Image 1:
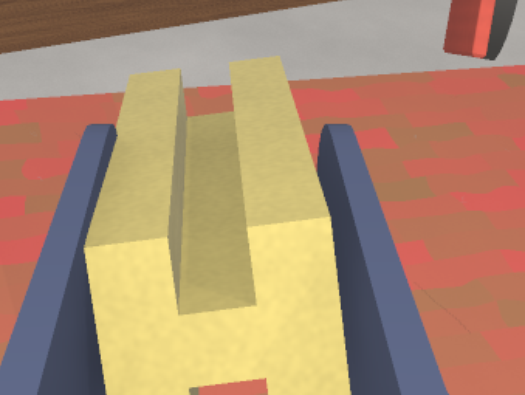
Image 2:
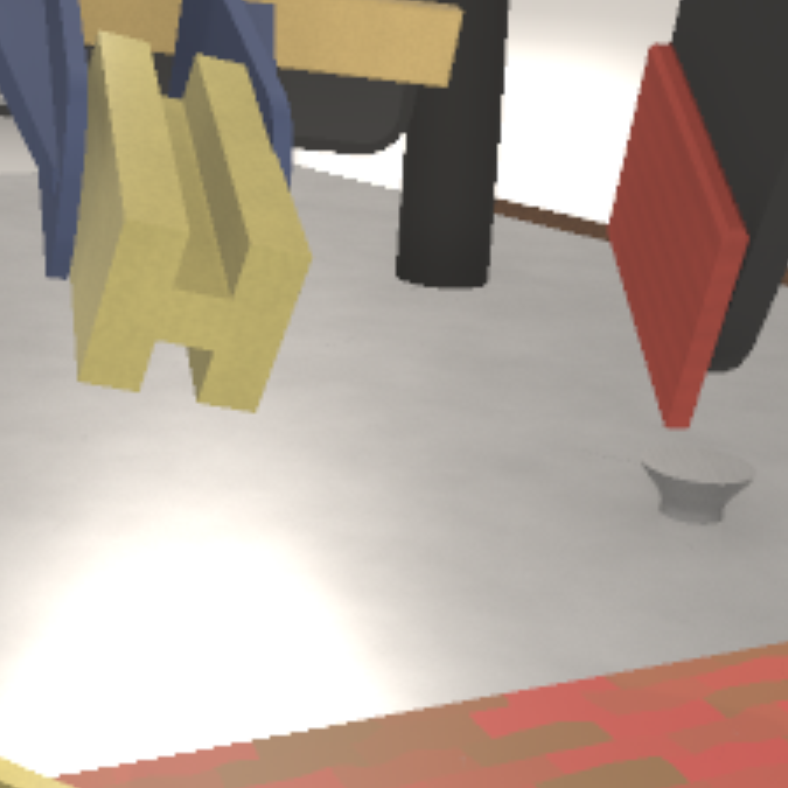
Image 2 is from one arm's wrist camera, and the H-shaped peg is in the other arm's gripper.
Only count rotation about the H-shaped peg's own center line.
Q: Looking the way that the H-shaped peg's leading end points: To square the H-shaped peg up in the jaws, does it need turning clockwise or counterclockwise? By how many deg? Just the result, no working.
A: Clockwise, 7.1 deg
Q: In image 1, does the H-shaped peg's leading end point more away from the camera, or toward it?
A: Away
